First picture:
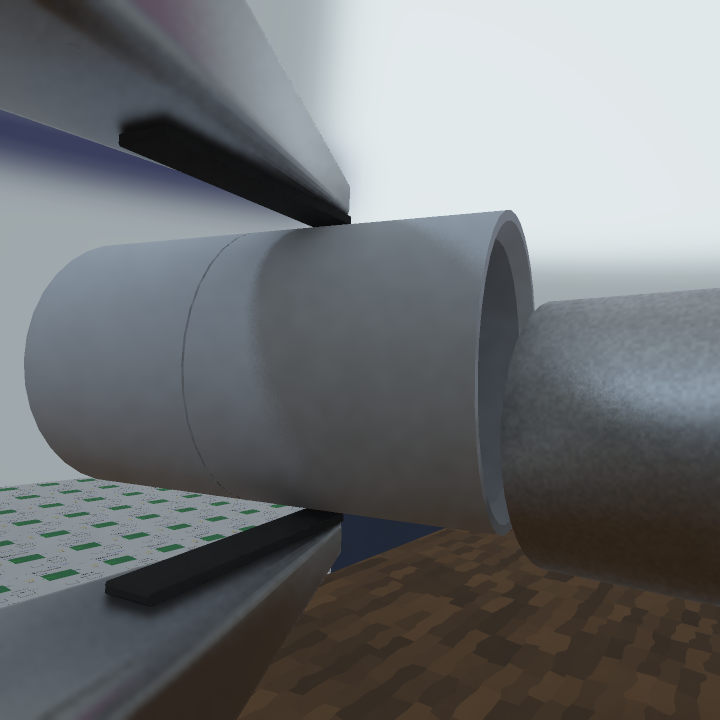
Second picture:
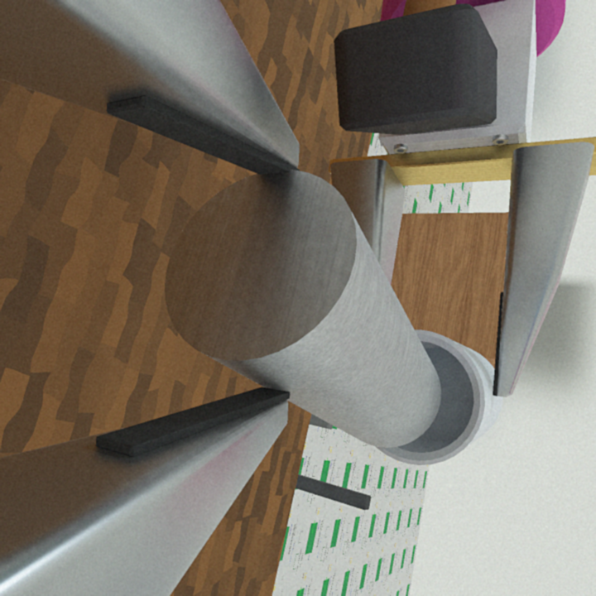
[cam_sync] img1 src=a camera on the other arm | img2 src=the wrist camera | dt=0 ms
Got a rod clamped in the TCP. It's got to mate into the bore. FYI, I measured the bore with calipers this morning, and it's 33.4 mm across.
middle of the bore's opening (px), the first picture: (512, 372)
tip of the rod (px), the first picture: (558, 432)
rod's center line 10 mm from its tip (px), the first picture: (648, 438)
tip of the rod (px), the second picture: (385, 392)
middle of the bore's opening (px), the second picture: (414, 395)
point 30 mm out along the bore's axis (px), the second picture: (385, 398)
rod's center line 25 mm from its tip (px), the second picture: (362, 368)
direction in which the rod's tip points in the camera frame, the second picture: [0.38, 0.40, 0.84]
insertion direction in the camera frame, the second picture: [0.45, 0.16, 0.88]
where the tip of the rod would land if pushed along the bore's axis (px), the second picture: (390, 391)
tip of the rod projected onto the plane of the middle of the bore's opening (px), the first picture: (511, 429)

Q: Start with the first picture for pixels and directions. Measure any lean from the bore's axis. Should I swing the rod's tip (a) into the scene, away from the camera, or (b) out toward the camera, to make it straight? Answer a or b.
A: b

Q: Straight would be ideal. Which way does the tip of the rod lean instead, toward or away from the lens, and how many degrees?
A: Away from the lens, 14°

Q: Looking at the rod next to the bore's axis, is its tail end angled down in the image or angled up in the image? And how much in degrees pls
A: 1° up

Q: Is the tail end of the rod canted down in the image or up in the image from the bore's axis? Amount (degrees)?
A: 1° up

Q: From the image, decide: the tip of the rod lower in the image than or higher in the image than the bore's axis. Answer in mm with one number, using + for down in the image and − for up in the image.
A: 7.2

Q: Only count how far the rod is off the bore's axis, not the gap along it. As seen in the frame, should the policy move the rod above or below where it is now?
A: Above

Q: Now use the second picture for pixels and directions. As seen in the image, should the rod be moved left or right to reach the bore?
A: Right

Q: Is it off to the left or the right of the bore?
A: left

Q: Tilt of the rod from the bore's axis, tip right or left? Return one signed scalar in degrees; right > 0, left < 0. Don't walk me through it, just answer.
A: -3
